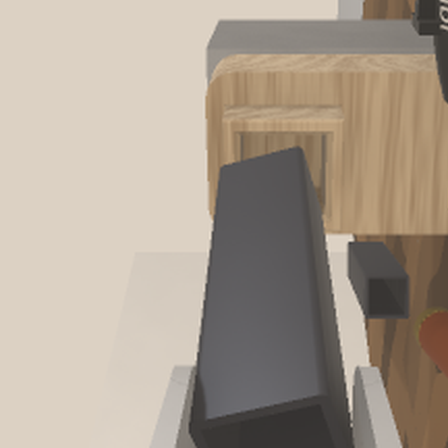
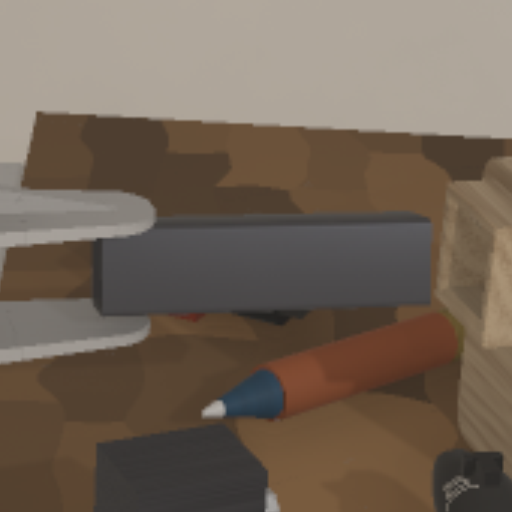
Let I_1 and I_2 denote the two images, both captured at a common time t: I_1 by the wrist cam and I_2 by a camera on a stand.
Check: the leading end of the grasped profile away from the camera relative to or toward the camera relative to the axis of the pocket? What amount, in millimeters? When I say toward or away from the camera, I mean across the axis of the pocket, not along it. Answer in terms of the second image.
toward, 2.2 mm
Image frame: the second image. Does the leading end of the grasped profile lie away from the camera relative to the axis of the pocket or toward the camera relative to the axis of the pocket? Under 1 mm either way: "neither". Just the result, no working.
toward
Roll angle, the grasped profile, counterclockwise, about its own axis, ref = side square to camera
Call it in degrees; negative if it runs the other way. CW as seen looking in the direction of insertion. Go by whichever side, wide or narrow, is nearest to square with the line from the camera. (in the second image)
-7
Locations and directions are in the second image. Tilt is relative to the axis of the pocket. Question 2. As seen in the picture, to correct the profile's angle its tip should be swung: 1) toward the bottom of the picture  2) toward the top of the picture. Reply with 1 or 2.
2
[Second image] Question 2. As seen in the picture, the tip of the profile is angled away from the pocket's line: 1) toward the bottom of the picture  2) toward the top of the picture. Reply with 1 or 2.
1
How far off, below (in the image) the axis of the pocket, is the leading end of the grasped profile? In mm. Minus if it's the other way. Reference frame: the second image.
-2.2
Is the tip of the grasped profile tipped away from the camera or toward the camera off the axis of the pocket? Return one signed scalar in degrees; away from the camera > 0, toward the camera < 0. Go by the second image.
-7
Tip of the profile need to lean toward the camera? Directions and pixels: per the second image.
No
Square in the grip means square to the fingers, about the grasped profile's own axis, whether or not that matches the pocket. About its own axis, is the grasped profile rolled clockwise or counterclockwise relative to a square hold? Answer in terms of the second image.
counterclockwise
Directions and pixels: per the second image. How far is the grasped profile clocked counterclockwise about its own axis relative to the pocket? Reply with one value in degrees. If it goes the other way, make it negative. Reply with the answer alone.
16
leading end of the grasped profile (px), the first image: (271, 192)
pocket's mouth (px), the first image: (283, 177)
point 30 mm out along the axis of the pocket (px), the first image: (284, 231)
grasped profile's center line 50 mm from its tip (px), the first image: (274, 340)
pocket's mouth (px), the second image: (464, 263)
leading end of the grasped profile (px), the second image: (419, 257)
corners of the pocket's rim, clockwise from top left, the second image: (451, 204), (487, 238), (477, 324), (442, 287)
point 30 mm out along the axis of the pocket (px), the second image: (344, 271)
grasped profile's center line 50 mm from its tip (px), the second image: (205, 263)
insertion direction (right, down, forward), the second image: [0.91, -0.06, 0.40]
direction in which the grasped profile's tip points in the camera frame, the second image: [0.96, -0.03, 0.29]
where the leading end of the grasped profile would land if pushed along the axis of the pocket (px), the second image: (467, 254)
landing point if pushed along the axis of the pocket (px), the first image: (271, 173)
